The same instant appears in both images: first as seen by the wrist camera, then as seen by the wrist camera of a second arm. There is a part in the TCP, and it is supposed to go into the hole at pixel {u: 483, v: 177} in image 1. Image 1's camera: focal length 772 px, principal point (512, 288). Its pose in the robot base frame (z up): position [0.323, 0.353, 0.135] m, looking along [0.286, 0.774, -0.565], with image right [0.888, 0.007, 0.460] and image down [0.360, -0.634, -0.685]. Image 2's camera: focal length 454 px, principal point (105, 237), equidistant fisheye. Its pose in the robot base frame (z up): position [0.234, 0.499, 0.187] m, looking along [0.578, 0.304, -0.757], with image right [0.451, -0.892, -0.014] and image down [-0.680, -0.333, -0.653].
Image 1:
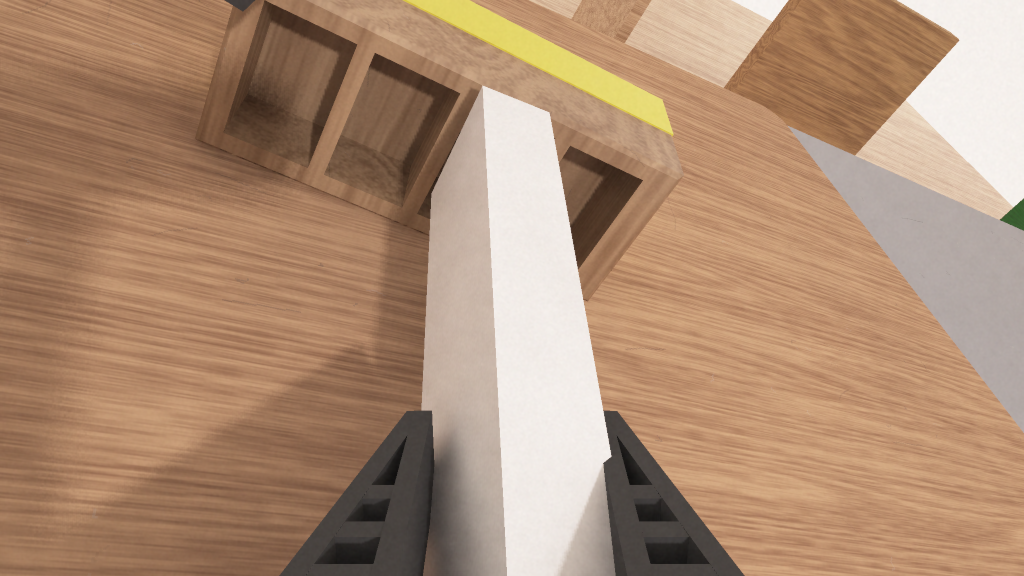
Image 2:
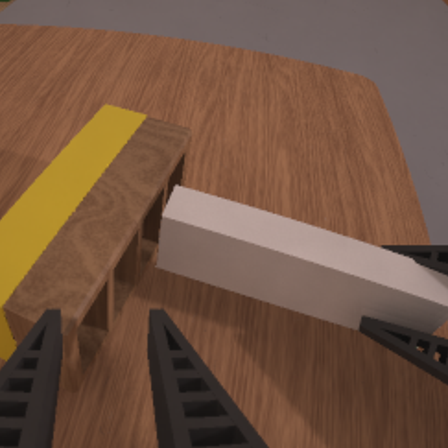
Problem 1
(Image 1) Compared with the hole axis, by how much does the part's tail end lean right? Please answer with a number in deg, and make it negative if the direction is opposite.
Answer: +4

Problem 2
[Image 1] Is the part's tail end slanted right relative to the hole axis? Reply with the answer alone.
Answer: yes

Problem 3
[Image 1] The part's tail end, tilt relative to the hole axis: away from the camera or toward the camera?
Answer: away

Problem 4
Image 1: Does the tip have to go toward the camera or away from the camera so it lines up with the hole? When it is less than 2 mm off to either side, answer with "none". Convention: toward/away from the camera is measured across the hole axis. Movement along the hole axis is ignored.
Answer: away

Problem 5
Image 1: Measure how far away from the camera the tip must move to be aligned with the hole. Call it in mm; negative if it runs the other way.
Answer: +12

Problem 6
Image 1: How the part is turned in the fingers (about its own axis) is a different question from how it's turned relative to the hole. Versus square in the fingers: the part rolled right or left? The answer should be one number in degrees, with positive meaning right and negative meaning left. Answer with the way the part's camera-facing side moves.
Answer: +25

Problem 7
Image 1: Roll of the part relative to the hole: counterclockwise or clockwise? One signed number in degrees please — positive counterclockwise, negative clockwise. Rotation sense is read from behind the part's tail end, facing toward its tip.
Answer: +2

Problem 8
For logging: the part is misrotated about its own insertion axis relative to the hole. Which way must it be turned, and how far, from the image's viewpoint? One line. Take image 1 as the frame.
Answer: clockwise 2 degrees

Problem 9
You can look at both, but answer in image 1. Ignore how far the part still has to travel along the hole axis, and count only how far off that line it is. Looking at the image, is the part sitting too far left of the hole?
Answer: No

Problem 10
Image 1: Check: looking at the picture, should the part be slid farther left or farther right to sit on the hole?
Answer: Farther left
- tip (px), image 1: (488, 153)
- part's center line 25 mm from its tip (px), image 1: (491, 207)
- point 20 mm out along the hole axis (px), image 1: (480, 216)
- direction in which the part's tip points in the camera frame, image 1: [-0.05, -0.66, 0.75]
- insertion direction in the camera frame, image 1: [0.01, -0.63, 0.77]
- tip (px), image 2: (165, 227)
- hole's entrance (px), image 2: (151, 233)
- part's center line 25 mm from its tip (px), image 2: (219, 243)
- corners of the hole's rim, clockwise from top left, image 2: (164, 185), (158, 243), (139, 277), (143, 220)
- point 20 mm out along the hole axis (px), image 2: (191, 247)
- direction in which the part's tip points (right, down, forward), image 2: [-0.92, -0.29, 0.26]
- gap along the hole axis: 7 mm
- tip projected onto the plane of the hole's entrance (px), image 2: (149, 222)
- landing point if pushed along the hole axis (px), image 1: (489, 140)

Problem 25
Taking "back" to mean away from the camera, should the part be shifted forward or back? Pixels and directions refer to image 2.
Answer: back

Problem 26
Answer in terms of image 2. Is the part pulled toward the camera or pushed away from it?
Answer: pulled
